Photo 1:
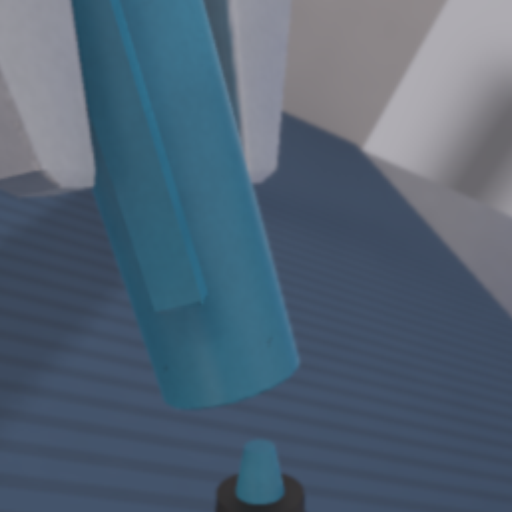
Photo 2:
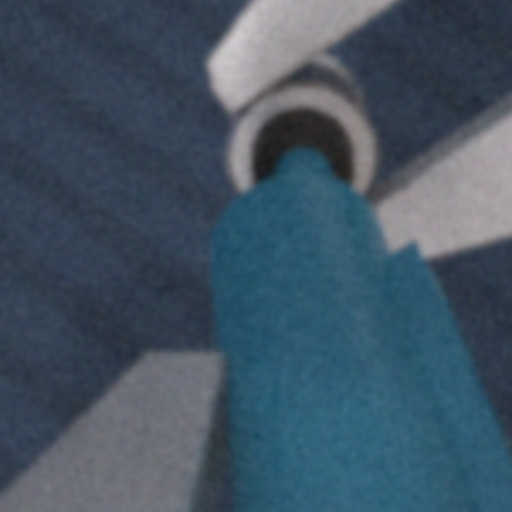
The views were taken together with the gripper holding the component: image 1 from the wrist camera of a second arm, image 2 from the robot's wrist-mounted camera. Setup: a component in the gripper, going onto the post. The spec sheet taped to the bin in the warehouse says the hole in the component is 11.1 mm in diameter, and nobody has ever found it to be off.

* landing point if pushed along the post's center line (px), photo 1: x=233, y=434
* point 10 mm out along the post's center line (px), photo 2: x=306, y=216
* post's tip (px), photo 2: x=304, y=188
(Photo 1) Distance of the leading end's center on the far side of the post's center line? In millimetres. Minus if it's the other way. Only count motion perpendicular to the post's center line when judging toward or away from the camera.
2.9
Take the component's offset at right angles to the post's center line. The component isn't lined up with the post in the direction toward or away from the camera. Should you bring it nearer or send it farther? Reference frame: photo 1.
Nearer
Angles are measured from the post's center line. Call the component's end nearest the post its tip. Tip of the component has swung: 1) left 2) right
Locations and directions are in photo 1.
2
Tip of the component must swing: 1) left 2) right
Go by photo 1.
1
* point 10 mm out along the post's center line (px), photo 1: x=258, y=354
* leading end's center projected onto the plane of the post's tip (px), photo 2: x=296, y=231
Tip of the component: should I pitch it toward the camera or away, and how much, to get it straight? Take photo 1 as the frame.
Away, 3.2°
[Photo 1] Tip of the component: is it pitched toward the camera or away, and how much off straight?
Toward, 3.2°
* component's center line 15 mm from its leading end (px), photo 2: x=321, y=352
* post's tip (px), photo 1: x=259, y=446
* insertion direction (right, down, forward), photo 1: [0.01, 0.93, 0.37]
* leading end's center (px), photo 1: x=232, y=380
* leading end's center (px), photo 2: x=297, y=250
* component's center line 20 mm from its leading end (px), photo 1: x=173, y=188
